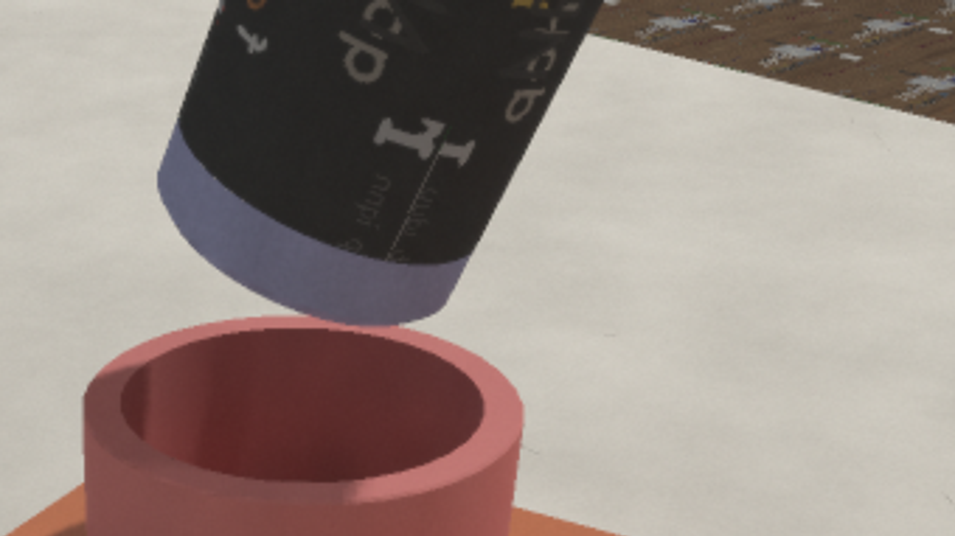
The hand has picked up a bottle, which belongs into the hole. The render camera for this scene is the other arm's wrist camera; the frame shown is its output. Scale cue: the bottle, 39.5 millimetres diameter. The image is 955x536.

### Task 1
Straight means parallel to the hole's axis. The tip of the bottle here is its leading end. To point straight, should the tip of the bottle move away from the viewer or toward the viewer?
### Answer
toward
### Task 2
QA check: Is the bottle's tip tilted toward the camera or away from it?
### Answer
The tip is tilted 6° away from the camera.
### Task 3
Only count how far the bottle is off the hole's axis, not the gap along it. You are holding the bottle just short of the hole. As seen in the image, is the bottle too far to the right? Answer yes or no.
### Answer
No
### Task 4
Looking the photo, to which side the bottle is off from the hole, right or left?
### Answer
Left
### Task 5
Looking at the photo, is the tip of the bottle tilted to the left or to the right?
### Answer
To the left.
